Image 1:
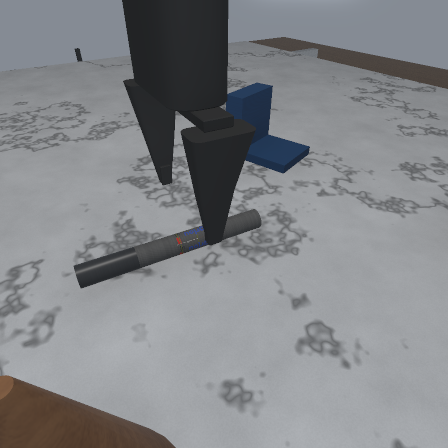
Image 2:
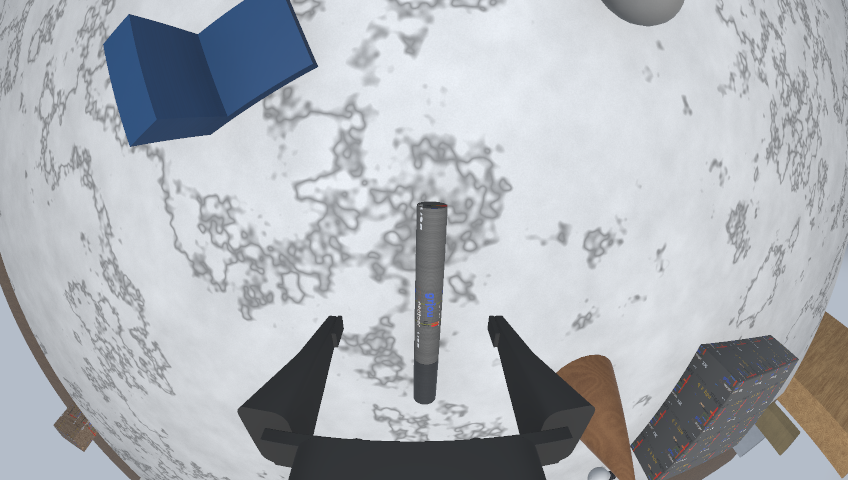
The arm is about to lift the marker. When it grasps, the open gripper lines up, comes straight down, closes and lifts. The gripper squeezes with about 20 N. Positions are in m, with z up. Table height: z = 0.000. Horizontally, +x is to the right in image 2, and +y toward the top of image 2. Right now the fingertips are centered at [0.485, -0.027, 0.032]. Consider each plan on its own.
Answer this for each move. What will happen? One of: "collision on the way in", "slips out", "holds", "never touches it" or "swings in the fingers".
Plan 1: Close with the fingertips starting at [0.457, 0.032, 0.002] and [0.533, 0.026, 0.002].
holds
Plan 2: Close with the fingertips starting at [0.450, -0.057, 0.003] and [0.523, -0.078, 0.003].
holds
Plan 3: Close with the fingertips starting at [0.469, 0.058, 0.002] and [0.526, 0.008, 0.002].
slips out
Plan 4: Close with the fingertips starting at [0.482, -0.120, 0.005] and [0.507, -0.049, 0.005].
slips out
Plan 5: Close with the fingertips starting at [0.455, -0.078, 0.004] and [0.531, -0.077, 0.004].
holds
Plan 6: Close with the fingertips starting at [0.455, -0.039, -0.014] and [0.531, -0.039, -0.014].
collision on the way in
